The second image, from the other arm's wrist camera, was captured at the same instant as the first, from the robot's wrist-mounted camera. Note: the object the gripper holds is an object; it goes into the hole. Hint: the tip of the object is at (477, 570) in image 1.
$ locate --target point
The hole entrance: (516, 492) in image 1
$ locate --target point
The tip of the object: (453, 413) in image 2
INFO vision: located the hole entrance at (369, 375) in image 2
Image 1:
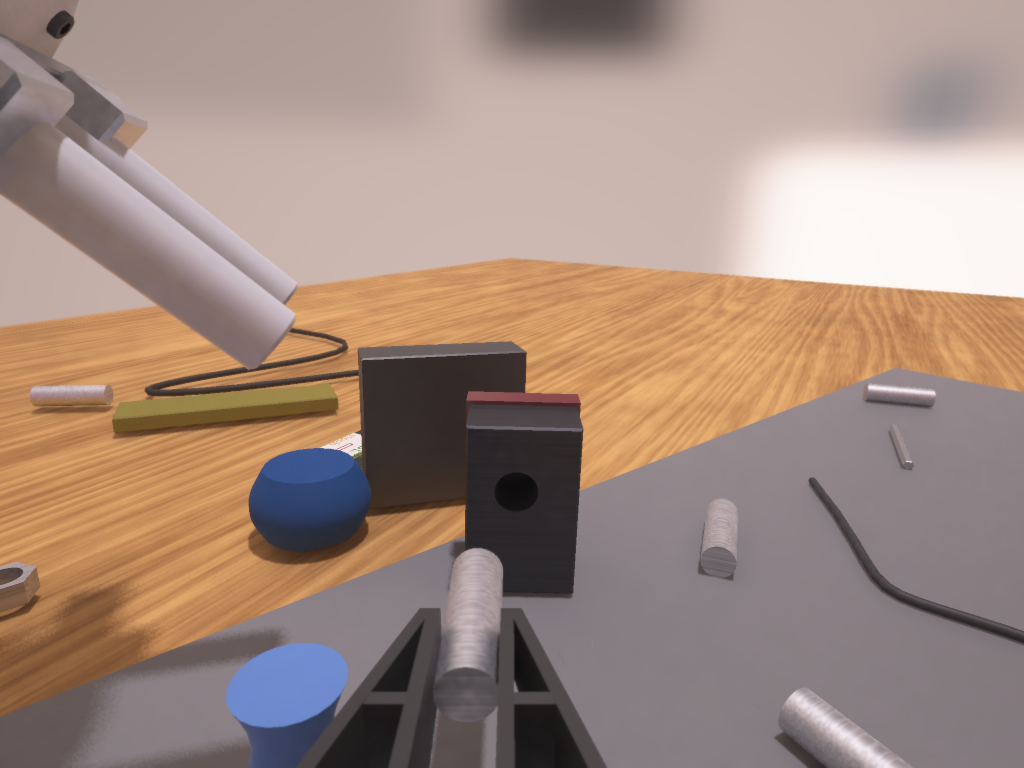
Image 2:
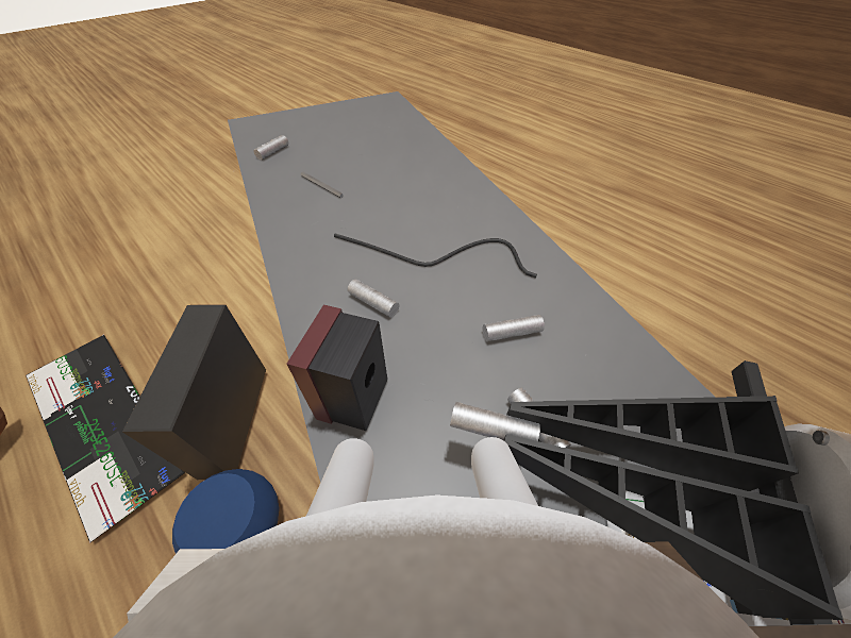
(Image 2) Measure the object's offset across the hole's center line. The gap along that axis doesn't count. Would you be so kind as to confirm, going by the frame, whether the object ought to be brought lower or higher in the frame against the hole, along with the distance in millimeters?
Higher, 7 mm
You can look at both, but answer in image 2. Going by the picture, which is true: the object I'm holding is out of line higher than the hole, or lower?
lower
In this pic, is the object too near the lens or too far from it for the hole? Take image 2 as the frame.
Too near
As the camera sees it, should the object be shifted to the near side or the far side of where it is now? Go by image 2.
the far side
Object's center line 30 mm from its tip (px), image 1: (468, 674)
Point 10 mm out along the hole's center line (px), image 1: (516, 509)
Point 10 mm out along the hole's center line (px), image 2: (390, 380)
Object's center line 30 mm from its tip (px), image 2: (525, 433)
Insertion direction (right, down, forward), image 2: [-0.96, -0.22, 0.18]
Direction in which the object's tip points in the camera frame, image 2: [-0.96, -0.22, 0.18]
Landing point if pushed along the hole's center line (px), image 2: (362, 388)
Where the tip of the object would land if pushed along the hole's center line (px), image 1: (485, 485)
